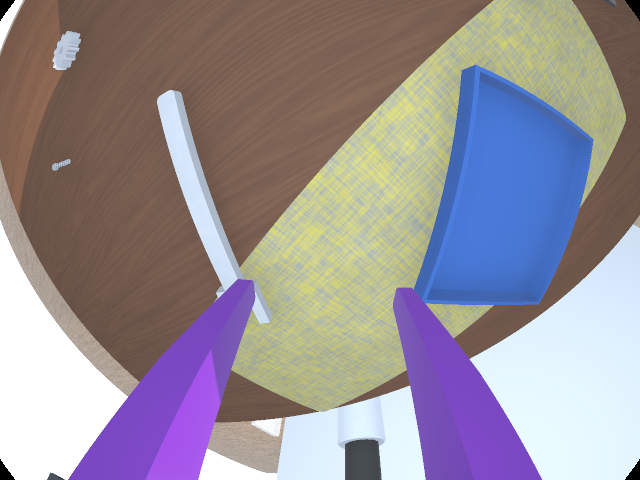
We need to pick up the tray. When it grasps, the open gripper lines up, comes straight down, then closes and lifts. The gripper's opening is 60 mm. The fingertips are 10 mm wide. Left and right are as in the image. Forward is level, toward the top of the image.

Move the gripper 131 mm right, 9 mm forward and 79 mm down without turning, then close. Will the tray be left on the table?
Yes.

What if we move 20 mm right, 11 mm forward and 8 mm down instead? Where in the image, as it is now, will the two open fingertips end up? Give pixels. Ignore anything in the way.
(300, 258) and (434, 263)

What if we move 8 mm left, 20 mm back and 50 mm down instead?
(267, 268) and (360, 273)

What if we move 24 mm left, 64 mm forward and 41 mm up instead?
(95, 151) and (358, 126)

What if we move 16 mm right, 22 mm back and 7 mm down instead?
(295, 318) and (413, 321)
